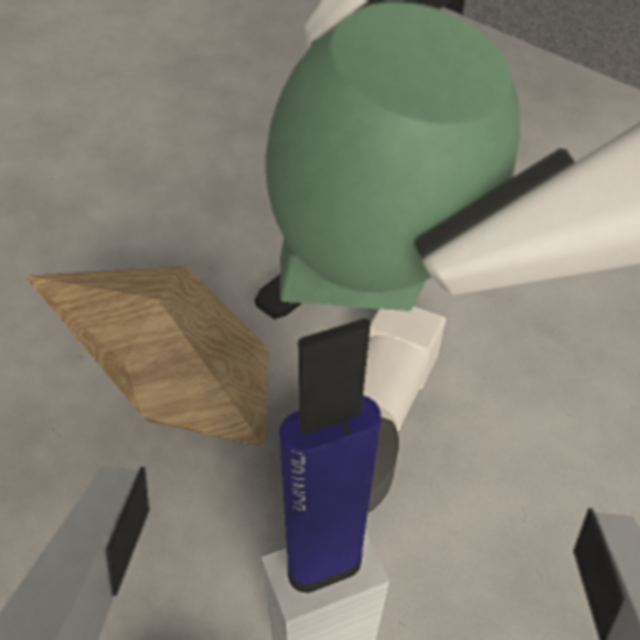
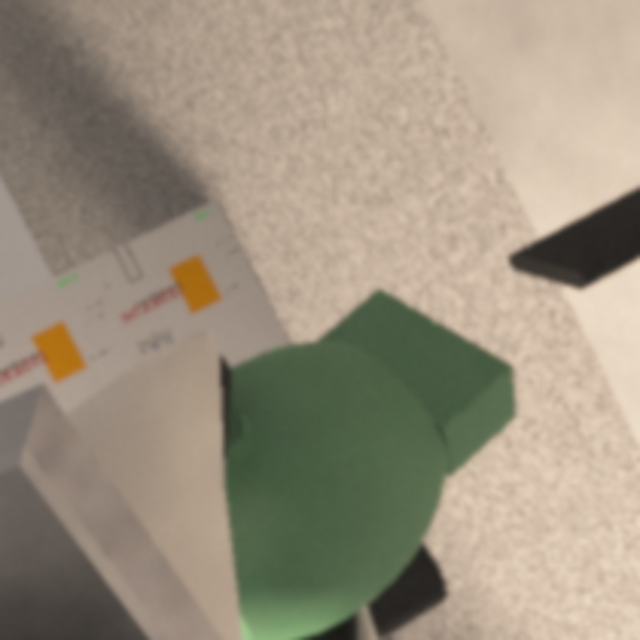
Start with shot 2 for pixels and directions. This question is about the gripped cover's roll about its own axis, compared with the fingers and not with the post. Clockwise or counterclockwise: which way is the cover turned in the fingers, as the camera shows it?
clockwise
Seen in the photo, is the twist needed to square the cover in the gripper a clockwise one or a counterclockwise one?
It's a counterclockwise twist.
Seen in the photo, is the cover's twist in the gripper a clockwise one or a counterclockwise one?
It's a clockwise twist.
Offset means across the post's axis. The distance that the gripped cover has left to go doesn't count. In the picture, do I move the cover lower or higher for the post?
Move it higher in the picture.
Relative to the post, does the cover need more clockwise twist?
No.
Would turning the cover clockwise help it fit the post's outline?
No.
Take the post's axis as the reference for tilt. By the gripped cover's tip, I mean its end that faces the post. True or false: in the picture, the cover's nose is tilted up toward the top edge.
True
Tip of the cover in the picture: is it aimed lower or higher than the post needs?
higher
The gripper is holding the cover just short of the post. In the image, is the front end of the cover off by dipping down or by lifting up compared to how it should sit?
up
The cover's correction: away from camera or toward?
Toward the camera.
